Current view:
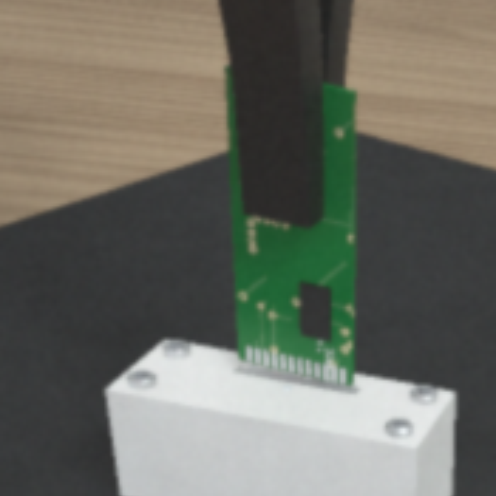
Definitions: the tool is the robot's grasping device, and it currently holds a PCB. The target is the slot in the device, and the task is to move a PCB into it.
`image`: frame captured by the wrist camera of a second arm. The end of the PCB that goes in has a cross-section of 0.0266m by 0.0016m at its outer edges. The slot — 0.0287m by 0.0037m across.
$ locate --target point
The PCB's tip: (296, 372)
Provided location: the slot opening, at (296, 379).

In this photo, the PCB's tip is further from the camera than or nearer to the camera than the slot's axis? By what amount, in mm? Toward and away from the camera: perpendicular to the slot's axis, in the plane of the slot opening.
further, 0.3 mm

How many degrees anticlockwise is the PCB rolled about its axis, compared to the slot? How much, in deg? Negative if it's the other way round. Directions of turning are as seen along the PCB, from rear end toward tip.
-2

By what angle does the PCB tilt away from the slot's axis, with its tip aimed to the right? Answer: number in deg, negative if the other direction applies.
-1
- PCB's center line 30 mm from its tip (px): (293, 240)
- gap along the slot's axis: 1.5 mm
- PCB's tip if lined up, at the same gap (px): (296, 373)
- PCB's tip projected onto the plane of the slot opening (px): (296, 378)
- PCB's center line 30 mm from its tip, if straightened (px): (289, 239)
